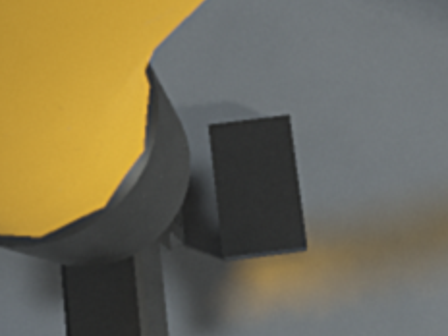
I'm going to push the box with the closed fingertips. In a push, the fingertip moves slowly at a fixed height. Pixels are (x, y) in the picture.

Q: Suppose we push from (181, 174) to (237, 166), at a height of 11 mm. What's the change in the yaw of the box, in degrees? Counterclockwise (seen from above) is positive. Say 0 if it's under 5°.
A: -12
